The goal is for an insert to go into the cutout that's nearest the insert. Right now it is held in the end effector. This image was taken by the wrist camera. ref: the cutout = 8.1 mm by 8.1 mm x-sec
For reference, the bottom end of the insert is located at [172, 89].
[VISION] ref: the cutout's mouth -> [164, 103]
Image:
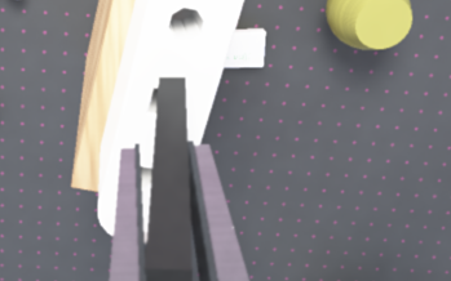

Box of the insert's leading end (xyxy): [158, 76, 186, 101]
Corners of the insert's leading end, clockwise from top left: [158, 76], [186, 76], [186, 101], [159, 101]
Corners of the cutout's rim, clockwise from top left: [153, 88], [181, 93], [174, 118], [147, 113]
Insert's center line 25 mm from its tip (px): [171, 137]
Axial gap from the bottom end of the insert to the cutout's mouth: 0.6 mm
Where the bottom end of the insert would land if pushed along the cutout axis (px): [172, 88]
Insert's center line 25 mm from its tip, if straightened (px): [183, 136]
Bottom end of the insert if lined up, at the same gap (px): [164, 104]

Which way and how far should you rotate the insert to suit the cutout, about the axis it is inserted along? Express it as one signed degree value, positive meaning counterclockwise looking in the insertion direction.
-16°

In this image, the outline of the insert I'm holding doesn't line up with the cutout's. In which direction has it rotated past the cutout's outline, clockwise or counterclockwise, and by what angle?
Counterclockwise, 16°.

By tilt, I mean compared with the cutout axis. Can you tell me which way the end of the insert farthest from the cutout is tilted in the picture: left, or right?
Left

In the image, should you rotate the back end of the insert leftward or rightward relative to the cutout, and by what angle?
Rightward, 6°

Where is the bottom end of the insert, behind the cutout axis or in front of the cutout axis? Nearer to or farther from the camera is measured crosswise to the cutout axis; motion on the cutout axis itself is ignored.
In front

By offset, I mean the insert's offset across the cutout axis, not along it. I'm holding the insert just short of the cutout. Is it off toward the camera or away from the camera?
It's off toward the camera.
